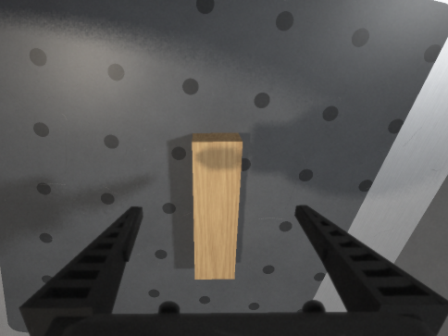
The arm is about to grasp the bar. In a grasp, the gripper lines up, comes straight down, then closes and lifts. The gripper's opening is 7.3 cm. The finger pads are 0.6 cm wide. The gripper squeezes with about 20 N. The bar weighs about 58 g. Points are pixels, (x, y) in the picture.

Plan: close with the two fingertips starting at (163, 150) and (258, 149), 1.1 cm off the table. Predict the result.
It's held firmly, and lifts cleanly.
